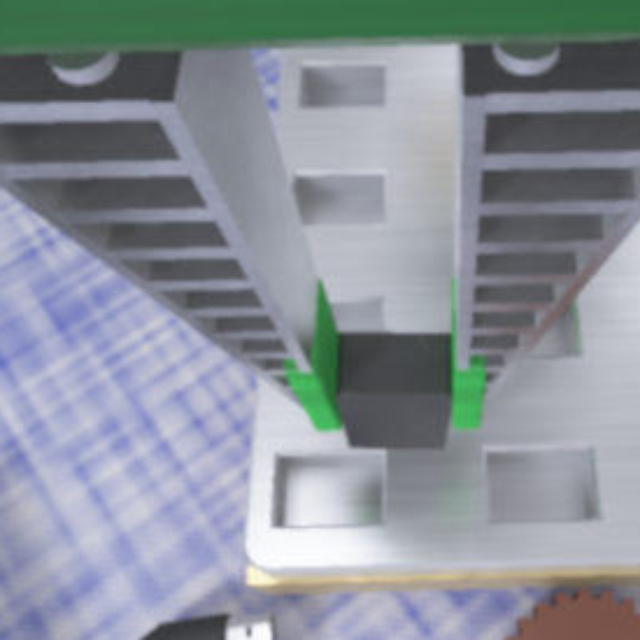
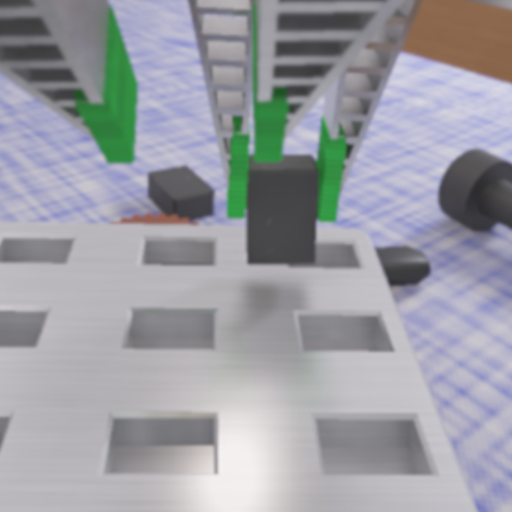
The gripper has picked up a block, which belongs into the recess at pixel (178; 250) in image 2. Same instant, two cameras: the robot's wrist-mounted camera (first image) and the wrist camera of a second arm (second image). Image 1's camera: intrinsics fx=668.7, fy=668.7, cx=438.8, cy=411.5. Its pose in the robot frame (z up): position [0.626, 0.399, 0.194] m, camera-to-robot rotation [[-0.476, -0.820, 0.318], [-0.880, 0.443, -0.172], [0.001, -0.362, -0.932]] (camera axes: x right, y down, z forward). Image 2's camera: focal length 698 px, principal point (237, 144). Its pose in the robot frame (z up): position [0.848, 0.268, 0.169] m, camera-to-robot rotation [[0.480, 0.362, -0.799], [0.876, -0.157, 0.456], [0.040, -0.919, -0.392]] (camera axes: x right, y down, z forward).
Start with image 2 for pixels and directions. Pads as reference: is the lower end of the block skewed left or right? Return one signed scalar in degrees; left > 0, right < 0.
-3

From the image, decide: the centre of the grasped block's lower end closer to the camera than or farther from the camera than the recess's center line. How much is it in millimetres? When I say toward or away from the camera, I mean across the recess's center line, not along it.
Closer, 12.7 mm

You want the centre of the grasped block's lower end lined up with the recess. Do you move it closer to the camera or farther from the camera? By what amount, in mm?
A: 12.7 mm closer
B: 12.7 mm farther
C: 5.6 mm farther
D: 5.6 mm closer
B

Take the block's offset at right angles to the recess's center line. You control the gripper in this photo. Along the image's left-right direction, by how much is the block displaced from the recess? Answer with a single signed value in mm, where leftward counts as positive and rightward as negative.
-35.0 mm

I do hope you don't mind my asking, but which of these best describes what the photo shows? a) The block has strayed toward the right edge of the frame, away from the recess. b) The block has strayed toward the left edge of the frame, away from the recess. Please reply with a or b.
a

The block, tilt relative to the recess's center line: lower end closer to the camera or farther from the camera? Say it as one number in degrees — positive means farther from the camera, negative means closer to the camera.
-1

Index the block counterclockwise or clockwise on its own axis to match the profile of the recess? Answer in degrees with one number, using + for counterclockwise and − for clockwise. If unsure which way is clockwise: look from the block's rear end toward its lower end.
+1

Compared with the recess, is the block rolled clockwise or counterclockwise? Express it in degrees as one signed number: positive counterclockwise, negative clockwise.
-1

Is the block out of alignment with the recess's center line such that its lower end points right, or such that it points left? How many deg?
Right, 3 degrees
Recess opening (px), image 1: (540, 483)
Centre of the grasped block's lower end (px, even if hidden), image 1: (397, 421)
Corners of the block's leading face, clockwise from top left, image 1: (355, 397), (439, 397), (440, 446), (354, 445)
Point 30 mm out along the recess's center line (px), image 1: (562, 444)
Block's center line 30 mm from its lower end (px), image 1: (395, 372)
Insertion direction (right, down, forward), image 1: [0.00, 0.36, 0.93]
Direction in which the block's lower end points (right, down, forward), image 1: [-0.04, 0.34, 0.94]
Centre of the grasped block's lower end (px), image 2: (279, 255)
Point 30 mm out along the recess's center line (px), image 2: (179, 175)
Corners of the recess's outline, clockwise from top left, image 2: (144, 237), (214, 238), (214, 264), (140, 263)
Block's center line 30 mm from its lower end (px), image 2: (281, 174)
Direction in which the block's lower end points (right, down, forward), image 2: [0.00, 0.93, 0.37]
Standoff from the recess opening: 7.7 mm
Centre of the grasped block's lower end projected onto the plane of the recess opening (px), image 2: (278, 274)
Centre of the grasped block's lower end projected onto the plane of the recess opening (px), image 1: (399, 432)
